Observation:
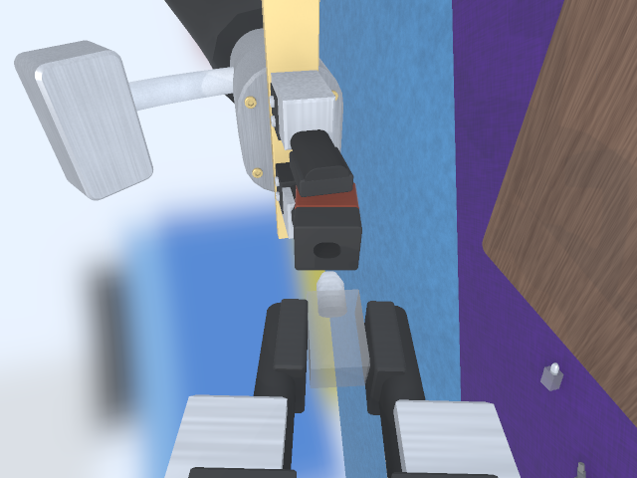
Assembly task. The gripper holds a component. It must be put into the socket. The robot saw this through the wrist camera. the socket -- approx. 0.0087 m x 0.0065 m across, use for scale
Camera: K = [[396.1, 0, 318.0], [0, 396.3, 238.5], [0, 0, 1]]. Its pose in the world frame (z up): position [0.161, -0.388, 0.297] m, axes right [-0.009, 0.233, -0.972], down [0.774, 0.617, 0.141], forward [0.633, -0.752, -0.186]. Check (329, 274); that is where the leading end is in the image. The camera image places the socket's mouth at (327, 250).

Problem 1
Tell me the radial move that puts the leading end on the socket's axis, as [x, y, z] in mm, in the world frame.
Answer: [1.7, -0.1, 0.1]
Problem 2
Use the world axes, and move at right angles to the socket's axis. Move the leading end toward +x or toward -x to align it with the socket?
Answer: +x
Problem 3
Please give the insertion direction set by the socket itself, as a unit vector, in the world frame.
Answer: [-0.02, -0.97, -0.22]
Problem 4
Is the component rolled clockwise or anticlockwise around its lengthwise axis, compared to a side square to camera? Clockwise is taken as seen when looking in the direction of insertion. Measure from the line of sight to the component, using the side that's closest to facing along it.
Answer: Clockwise
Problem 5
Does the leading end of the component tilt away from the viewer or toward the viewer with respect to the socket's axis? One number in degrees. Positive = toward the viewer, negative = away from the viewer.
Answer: 8
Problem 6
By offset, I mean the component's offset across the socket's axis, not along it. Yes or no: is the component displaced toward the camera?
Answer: Yes
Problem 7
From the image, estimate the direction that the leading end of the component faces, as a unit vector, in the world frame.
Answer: [-0.17, -0.97, -0.17]
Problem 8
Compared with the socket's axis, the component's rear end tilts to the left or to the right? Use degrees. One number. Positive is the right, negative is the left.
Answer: 2
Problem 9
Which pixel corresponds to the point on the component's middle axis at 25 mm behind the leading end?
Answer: (337, 359)
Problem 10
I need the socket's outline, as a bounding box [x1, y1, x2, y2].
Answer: [313, 242, 341, 258]
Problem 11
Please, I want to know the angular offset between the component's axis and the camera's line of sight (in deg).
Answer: 54 degrees
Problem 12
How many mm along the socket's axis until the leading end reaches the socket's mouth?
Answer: 12 mm
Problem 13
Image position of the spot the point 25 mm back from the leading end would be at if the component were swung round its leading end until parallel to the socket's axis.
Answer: (332, 351)
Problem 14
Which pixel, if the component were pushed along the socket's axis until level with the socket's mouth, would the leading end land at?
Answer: (327, 246)
